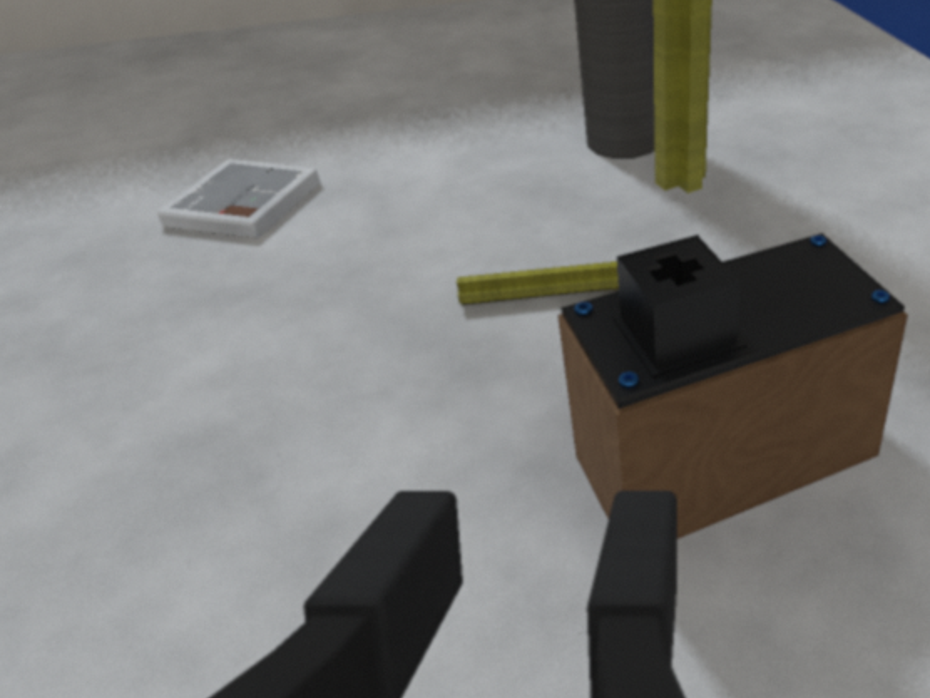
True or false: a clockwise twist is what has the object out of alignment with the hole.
False

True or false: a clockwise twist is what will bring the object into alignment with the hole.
True

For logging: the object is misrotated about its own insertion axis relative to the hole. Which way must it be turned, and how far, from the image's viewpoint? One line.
clockwise 9 degrees

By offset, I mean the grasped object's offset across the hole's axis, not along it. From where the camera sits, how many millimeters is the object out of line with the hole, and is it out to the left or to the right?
1.3 mm, to the right

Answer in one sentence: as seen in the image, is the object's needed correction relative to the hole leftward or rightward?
Its needed correction is leftward.

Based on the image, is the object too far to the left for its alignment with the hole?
No

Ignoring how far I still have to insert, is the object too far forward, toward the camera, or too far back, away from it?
It's too far forward.
